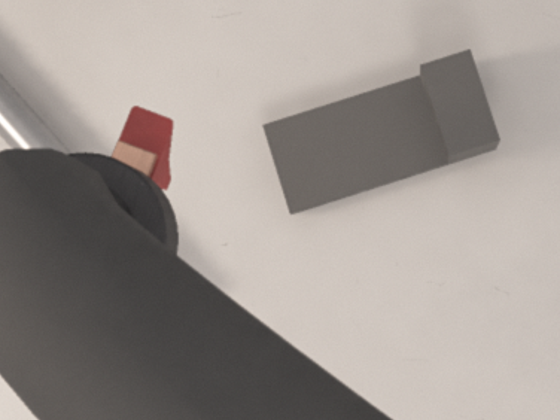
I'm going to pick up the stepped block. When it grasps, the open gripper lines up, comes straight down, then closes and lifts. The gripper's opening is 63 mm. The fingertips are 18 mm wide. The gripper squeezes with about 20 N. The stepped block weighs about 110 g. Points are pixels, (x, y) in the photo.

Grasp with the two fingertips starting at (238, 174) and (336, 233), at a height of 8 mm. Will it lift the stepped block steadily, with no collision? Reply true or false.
false
